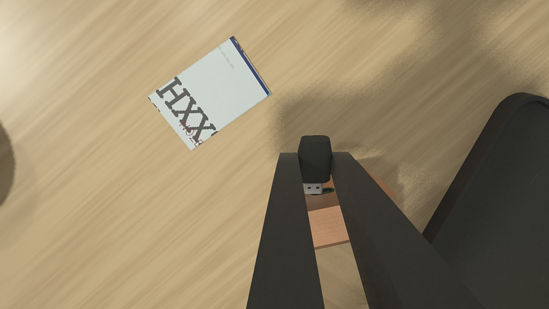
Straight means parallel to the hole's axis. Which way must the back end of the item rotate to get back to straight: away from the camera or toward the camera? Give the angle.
Away from the camera, 7°

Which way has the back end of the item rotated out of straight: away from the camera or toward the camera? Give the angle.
Toward the camera, 7°

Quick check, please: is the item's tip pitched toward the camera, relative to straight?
No

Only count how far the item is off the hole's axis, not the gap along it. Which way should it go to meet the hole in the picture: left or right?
Right

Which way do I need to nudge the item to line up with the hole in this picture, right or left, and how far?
Right, 4 mm

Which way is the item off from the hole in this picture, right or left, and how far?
Left, 4 mm

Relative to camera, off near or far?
Near

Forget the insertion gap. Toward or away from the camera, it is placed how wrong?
Too much toward the camera

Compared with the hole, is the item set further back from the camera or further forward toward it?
Further forward

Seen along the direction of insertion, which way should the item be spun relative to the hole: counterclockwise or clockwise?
It should be spun counterclockwise.

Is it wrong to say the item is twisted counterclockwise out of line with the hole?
Yes

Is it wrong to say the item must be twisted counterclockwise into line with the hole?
No

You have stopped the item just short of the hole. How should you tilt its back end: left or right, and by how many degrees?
Left, 6°

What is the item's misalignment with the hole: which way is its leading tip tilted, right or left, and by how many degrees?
Left, 6 degrees

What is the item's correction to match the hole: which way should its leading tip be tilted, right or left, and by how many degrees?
Right, 6 degrees
